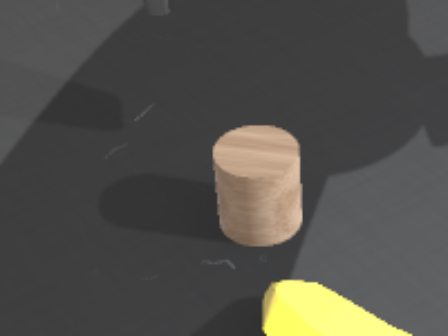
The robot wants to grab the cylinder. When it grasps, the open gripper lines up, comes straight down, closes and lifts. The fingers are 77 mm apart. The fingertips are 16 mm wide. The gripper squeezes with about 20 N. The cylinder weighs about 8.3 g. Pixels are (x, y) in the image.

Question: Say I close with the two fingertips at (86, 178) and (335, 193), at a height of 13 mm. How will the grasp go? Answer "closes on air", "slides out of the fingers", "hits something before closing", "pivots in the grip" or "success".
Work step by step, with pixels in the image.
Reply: Way in: clear.
The fingers overlap it by 14 mm from their tips.
Width at the pads: 24 mm
Once gripped, the pads press on it head-on.
Weight: about 8.3 g
Center of mass: (258, 185), 1 mm horizontally from the middle of where it's gripped
The pads can hold that.
Answer: success
